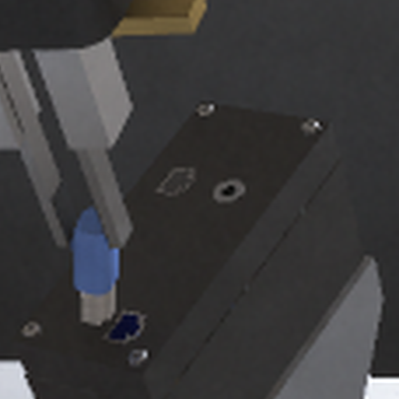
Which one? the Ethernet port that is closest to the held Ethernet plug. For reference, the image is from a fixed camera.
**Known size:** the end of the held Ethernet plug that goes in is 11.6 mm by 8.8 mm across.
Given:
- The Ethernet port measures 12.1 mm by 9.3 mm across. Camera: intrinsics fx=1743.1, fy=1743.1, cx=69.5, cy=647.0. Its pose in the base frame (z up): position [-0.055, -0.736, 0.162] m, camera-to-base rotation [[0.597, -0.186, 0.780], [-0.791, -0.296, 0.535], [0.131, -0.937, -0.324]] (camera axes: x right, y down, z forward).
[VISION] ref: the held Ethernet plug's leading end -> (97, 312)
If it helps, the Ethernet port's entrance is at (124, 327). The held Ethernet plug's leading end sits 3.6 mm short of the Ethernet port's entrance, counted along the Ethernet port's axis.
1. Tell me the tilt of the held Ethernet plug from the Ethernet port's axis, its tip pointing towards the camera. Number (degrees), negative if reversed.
-7

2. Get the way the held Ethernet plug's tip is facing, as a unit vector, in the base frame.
[0.56, 0.25, -0.79]

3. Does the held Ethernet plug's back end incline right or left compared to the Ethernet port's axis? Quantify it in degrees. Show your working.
Tip at (97, 312)
30 mm back along its center line: (95, 245)
If it were straight, that would be at (71, 244)
The difference has a component of 22.4 px right
At about 3.1 px/mm, that's 22.4 / 3.1 = 7.2 mm
Its back end leans asin(7.2 / 30) = 14° that way, so its tip points left
Final answer: right, 14 degrees

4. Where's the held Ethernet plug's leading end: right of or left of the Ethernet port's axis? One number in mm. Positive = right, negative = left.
-6.6

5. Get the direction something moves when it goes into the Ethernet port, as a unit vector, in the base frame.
[0.66, 0.00, -0.75]

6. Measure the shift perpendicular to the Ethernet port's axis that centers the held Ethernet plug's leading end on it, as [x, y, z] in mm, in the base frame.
[-0.5, -10.5, -0.5]

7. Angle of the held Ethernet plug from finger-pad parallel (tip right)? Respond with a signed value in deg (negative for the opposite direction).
-15

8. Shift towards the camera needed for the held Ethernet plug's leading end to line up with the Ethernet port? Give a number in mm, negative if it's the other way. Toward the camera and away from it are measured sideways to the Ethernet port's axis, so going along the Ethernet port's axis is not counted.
8.2
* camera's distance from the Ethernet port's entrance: 59.5 cm
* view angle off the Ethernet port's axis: 50 degrees
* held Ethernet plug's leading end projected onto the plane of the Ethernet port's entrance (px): (100, 319)
